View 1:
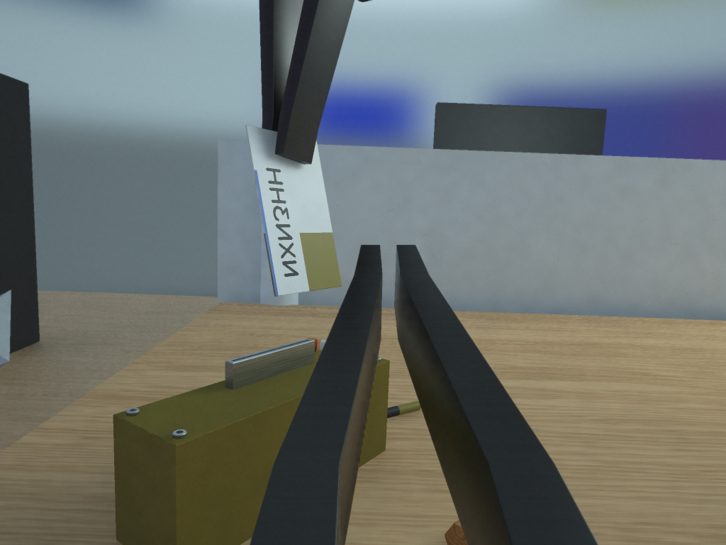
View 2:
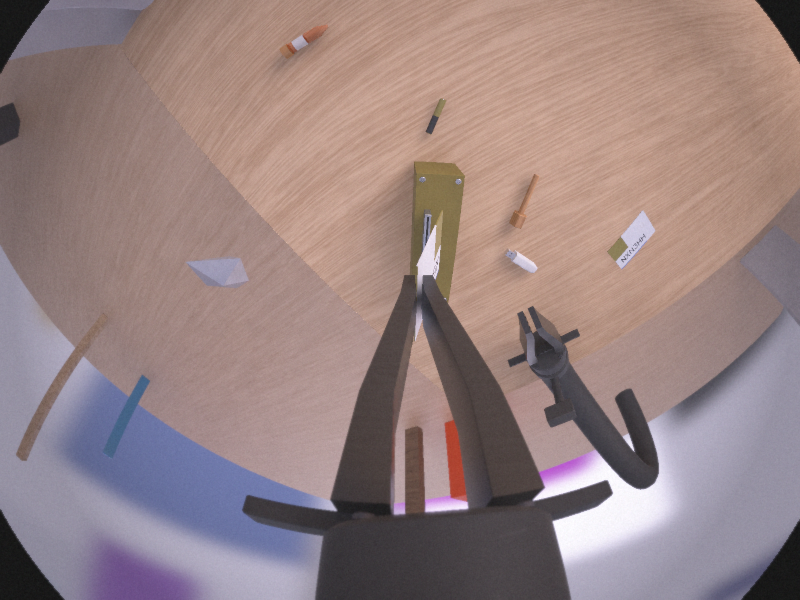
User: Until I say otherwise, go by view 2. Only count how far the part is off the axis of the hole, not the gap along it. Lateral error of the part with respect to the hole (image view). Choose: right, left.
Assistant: Right
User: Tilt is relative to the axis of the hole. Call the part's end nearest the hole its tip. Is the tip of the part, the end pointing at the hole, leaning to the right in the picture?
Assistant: Yes
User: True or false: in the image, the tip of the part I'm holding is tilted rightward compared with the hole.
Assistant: True
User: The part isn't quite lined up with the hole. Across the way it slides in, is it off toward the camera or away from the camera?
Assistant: toward
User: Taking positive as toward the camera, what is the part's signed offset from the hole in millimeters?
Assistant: +16.1 mm
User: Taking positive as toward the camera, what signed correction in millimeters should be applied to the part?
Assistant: -16.1 mm
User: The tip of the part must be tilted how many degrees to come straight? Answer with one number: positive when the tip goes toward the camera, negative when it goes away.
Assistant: +4.0°
